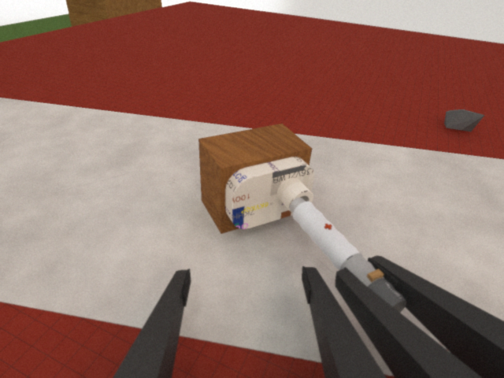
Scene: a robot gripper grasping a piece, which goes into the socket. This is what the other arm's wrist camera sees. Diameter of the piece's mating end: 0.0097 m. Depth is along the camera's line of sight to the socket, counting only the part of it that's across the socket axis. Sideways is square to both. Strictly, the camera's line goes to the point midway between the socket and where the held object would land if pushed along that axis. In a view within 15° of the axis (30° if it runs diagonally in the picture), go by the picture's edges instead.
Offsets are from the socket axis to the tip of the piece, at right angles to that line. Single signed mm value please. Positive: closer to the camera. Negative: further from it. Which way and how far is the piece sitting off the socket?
3
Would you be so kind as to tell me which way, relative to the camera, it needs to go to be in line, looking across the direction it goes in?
Away from the camera
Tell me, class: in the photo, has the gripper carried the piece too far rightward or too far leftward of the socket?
It has carried it too far leftward.
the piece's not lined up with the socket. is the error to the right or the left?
to the left
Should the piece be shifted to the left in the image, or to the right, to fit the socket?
It should be shifted to the right.
